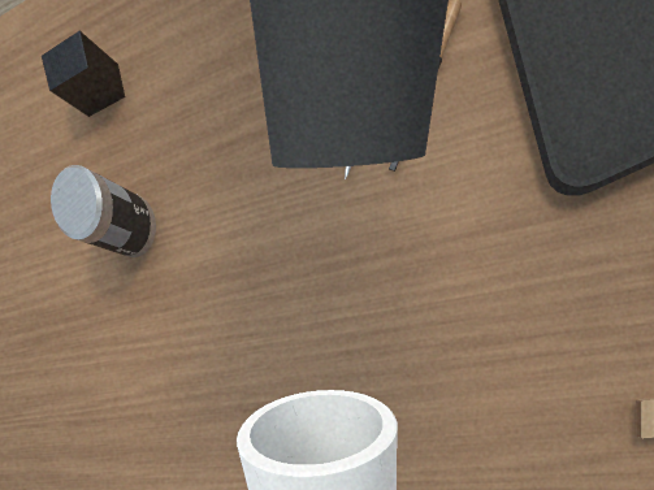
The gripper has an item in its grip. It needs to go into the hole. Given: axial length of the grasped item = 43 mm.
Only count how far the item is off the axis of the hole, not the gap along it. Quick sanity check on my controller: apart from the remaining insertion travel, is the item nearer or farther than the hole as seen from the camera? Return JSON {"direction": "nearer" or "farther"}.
{"direction": "farther"}
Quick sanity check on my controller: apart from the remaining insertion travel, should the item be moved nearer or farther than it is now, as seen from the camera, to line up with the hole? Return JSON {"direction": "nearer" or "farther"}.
{"direction": "nearer"}
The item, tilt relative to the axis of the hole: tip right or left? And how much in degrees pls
4° left
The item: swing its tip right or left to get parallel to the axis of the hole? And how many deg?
4° right
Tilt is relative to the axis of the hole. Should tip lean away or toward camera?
toward
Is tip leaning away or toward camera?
away
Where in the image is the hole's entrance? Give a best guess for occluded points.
(315, 425)
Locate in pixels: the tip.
(347, 159)
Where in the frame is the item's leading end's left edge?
(272, 164)
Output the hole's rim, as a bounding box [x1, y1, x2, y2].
[249, 394, 383, 464]
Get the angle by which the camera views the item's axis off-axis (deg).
86
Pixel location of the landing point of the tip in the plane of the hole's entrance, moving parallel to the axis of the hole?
(359, 401)
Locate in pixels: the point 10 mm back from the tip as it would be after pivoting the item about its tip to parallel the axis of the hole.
(342, 65)
